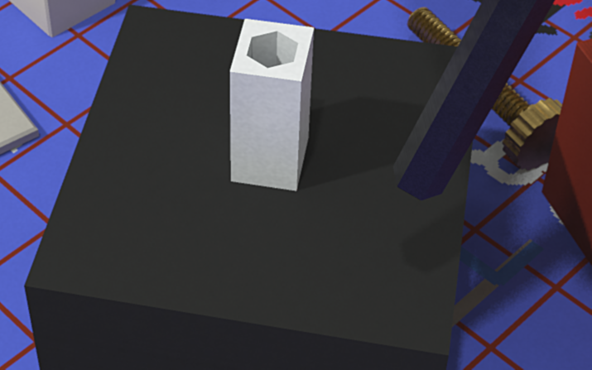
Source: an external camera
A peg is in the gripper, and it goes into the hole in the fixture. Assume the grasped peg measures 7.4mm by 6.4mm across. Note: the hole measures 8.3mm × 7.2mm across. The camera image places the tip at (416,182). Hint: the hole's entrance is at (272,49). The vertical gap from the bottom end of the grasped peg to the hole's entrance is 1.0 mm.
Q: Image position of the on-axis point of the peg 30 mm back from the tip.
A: (509,16)
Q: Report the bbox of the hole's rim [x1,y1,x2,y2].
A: [246, 31, 297, 67]
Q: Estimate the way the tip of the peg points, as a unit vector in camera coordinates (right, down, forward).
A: [-0.27, 0.69, 0.67]
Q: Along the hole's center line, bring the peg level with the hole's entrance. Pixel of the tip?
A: (415,187)
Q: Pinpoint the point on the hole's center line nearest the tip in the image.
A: (272,44)
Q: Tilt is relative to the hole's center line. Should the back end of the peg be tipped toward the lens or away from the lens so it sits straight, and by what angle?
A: Toward the lens, 5°
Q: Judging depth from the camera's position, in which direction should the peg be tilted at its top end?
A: Toward the camera's position
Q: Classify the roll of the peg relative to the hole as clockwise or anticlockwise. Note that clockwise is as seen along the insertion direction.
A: Anticlockwise
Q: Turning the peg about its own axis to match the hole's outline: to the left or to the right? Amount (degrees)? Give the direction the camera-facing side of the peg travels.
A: Left, 14°
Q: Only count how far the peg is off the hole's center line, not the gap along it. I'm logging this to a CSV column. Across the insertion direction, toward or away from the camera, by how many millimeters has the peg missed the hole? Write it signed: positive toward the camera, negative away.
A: 25.1
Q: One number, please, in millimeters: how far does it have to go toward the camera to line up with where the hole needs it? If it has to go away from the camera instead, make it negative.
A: -25.1 mm
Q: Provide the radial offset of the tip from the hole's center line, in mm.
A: 33.1 mm
